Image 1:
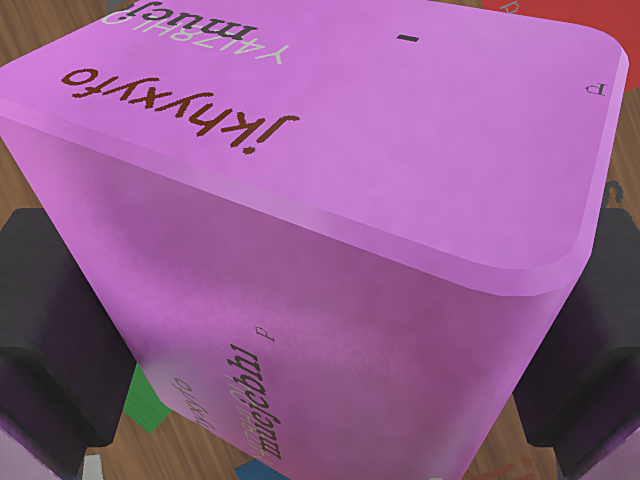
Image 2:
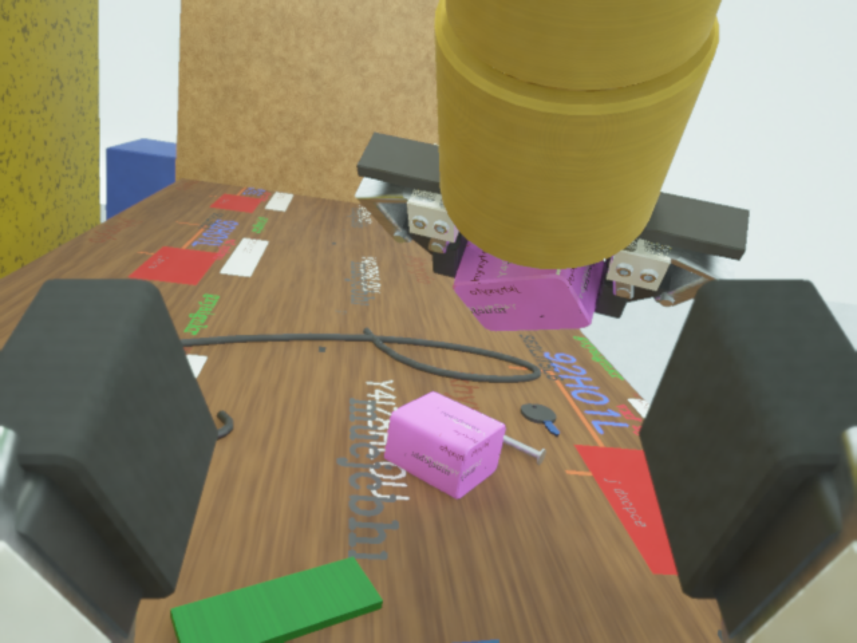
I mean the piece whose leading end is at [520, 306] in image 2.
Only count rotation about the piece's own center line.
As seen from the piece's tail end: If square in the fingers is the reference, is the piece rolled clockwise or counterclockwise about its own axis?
clockwise

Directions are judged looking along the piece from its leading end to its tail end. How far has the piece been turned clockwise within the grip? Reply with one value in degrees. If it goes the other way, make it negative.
-29
